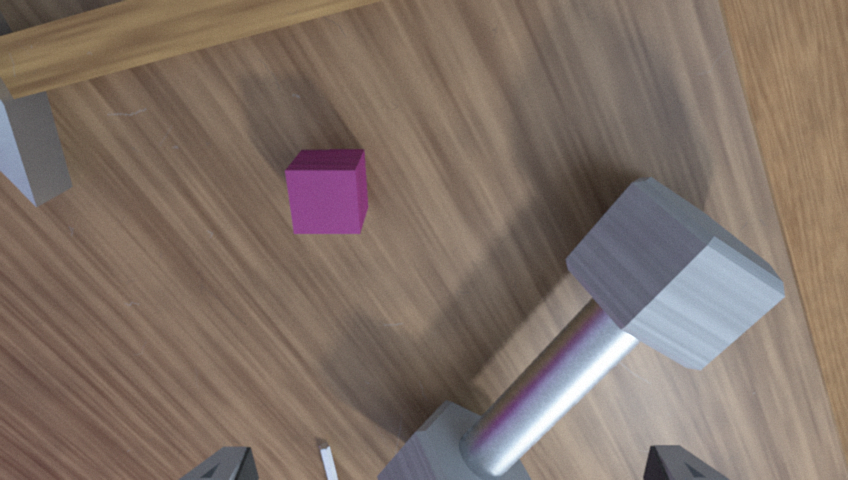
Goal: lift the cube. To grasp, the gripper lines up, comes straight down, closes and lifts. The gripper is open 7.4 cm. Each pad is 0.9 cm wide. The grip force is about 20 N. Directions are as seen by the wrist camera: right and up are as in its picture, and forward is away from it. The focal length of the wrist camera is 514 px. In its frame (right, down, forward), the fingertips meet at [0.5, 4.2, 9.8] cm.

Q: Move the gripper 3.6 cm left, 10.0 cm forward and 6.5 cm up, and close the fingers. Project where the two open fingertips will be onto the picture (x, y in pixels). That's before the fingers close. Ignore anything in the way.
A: [245, 182] and [437, 177]

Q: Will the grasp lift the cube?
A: Yes.

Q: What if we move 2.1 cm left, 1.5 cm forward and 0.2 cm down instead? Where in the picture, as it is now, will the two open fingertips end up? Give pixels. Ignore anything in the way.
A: [183, 442] and [519, 441]

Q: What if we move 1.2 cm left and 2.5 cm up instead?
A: [191, 333] and [580, 328]

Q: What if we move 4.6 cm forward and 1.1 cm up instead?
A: [308, 354] and [574, 351]

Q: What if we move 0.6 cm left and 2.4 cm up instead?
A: [223, 335] and [613, 331]

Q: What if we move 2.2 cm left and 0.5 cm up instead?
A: [143, 436] and [530, 435]

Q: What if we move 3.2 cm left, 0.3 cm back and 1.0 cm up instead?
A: [77, 418] and [475, 415]

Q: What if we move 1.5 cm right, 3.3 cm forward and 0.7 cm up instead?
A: [356, 379] and [648, 376]
